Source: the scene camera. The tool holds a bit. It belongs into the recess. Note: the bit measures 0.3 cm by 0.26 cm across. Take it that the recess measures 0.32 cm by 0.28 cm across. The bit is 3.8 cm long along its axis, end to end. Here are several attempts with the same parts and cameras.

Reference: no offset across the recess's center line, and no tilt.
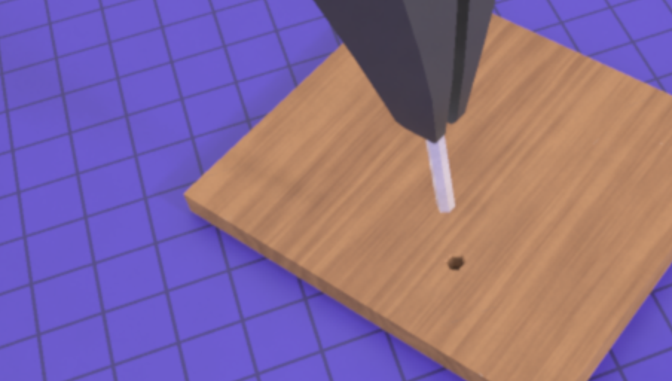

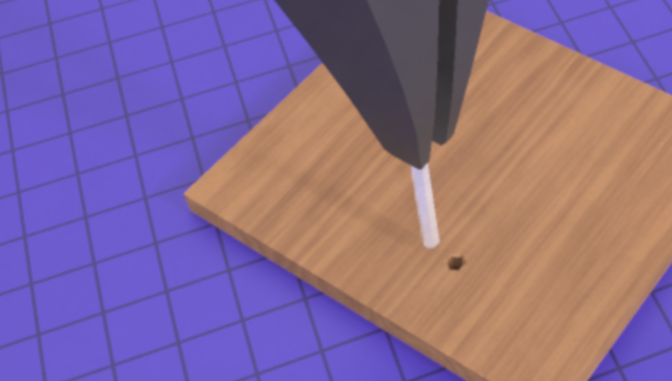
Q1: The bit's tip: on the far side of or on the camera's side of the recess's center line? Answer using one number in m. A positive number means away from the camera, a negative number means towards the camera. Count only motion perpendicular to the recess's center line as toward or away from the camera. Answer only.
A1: +0.0034

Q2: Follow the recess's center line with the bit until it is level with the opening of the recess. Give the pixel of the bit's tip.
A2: (432, 250)

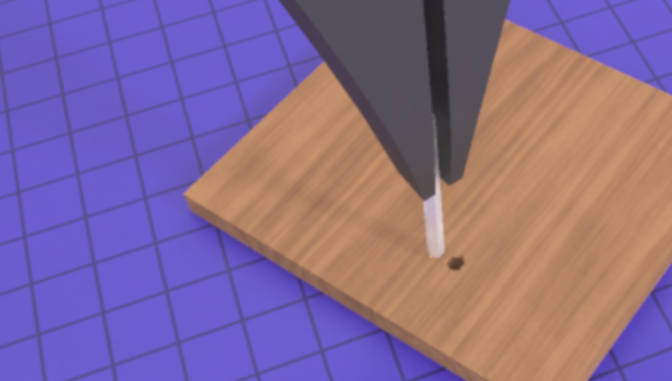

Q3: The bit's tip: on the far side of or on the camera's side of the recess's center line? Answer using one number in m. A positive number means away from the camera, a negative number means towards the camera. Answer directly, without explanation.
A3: +0.0021

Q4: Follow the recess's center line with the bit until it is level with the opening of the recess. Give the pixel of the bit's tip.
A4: (436, 255)

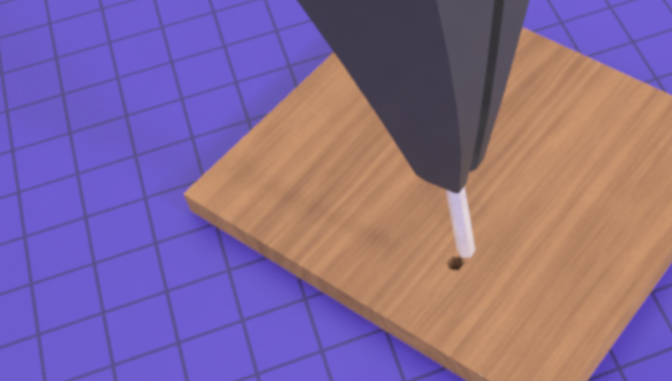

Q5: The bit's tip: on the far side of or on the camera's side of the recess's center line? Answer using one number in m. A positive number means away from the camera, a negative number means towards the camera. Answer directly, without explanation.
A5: -0.0046

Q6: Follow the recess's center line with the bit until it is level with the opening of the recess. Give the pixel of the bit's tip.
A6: (470, 281)

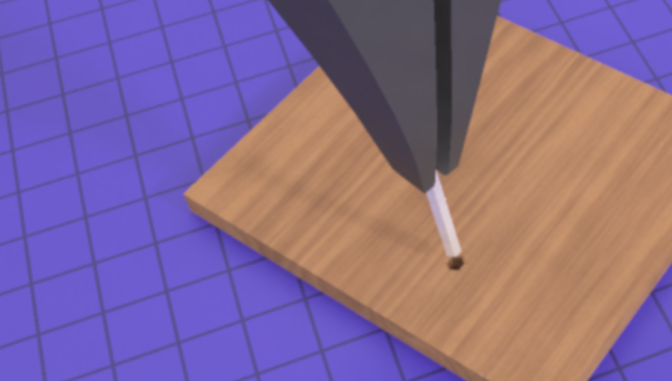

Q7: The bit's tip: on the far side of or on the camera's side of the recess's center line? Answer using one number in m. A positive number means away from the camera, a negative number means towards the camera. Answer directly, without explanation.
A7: 0.0000

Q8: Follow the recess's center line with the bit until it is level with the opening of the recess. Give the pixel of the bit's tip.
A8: (455, 261)

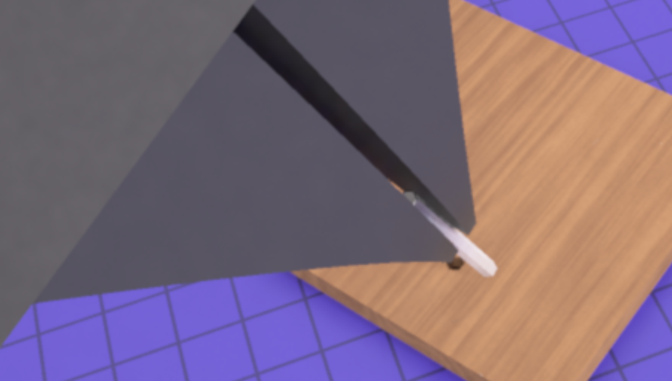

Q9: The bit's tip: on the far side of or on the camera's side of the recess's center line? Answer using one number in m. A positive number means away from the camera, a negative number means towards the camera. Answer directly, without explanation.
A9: -0.0045

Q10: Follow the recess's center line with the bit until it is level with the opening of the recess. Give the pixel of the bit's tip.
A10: (490, 278)

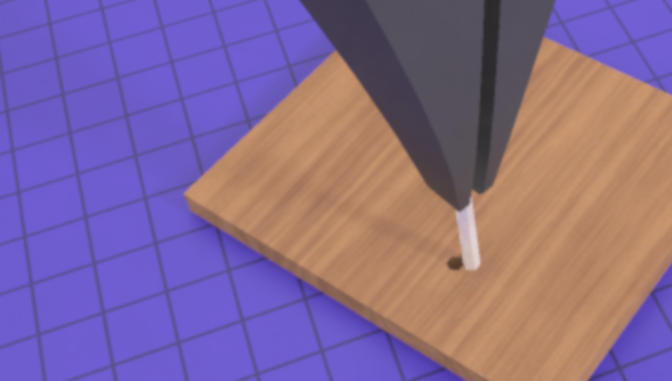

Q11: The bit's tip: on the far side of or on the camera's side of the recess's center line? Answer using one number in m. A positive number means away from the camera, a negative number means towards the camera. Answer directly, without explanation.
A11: -0.0015

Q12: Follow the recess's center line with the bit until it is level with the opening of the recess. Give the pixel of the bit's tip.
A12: (472, 266)
